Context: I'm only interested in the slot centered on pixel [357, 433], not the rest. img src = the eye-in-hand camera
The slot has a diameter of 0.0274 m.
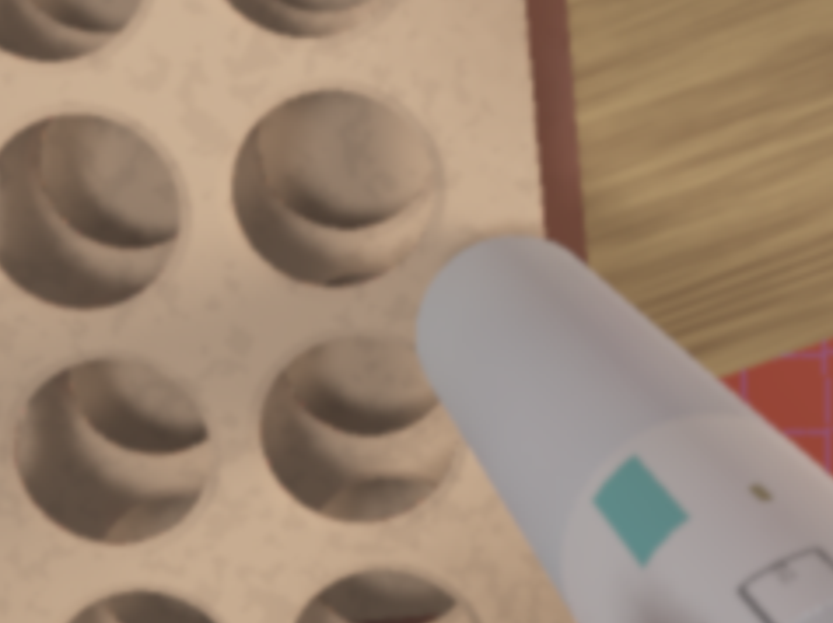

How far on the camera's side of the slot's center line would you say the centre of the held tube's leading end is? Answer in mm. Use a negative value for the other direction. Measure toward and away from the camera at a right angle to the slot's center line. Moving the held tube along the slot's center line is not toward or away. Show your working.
Tip at (508, 327), slot at (357, 433)
Gap along the axis ≈ 11.2 mm
Pushed straight in, it lands at (505, 302)
Its miss has a component of 132.6 px towards the camera
Scale that way ≈ 7.01 px/mm
Offset = 132.6 / 7.01 = 18.9 mm
Final answer: 18.9
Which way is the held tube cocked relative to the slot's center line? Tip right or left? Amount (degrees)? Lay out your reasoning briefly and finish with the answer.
Tip at (508, 327)
50 mm back along its center line: (635, 475)
If it were straight, that would be at (531, 479)
The difference has a component of 104.6 px right
At about 10.21 px/mm, that's 104.6 / 10.21 = 10.2 mm
Its tail end leans asin(10.2 / 50) = 12° that way, so its tip points left
Final answer: 12° left
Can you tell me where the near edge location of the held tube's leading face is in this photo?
(510, 243)
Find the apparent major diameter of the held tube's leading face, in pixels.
173
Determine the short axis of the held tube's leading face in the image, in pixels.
160
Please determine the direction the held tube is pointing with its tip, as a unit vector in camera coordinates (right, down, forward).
[-0.20, -0.18, 0.96]
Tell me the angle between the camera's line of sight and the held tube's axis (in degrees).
22
